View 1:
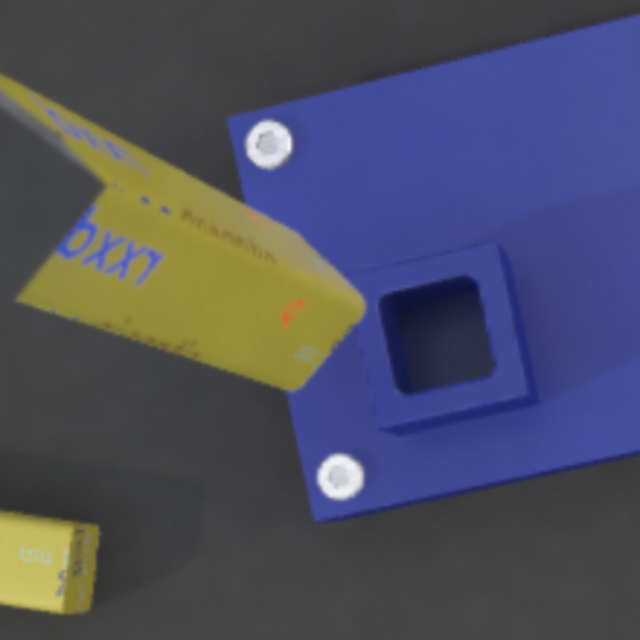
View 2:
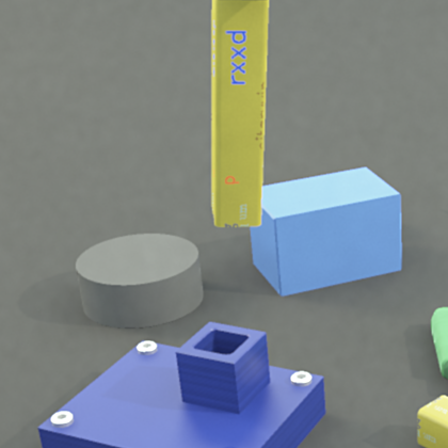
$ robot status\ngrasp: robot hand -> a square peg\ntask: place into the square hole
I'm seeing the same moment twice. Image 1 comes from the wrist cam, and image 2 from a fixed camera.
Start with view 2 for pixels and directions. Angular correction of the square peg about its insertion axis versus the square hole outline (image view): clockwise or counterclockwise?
clockwise

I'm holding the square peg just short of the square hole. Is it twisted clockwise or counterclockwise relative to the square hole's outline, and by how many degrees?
Counterclockwise, 34 degrees.

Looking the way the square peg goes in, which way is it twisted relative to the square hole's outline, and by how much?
Counterclockwise, 34°

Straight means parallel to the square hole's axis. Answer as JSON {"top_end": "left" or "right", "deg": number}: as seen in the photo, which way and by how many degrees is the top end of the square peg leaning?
{"top_end": "right", "deg": 5}

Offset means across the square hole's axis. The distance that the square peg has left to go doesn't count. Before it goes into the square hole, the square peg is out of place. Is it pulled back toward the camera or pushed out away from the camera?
Pulled back

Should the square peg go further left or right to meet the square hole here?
left

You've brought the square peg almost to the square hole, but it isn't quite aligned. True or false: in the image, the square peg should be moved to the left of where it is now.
True

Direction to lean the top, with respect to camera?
Away from the camera.

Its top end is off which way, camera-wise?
Toward the camera.

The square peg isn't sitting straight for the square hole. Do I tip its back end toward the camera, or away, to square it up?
Away
